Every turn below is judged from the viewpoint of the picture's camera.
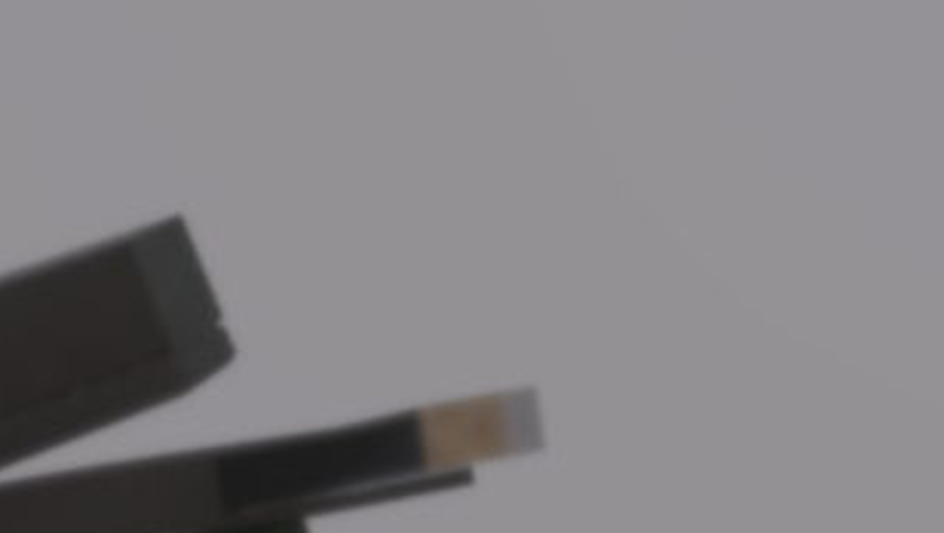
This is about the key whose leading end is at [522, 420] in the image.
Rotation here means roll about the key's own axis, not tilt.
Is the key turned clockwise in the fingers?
Yes
